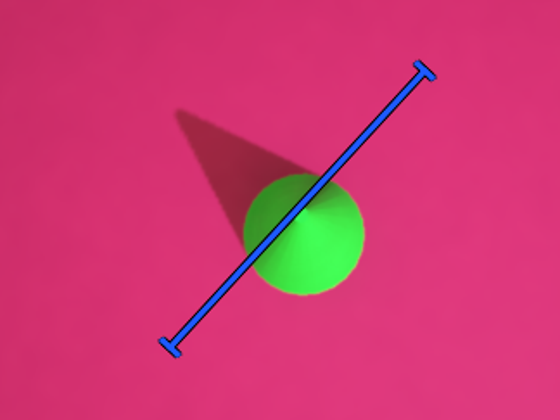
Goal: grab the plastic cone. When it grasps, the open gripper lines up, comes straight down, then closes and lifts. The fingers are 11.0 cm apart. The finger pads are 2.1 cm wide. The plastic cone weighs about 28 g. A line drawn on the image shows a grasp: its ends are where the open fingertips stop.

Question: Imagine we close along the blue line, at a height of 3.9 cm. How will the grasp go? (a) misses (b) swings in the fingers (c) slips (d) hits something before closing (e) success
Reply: e
